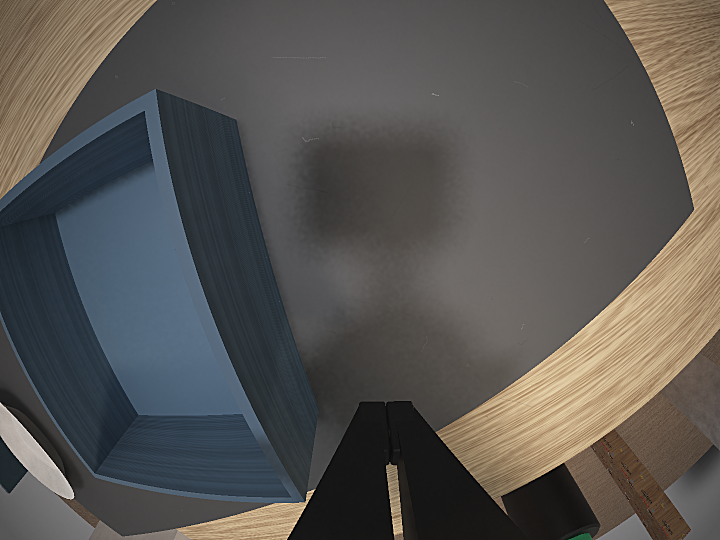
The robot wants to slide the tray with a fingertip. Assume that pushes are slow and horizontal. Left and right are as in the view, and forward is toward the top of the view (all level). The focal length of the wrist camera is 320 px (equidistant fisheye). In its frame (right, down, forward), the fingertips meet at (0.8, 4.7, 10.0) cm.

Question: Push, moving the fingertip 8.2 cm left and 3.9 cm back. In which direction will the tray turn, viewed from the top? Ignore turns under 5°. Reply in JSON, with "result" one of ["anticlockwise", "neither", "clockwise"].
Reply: {"result": "clockwise"}

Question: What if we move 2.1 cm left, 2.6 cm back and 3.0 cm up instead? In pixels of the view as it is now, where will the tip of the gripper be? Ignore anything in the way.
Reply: (319, 522)

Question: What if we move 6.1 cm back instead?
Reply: (378, 502)
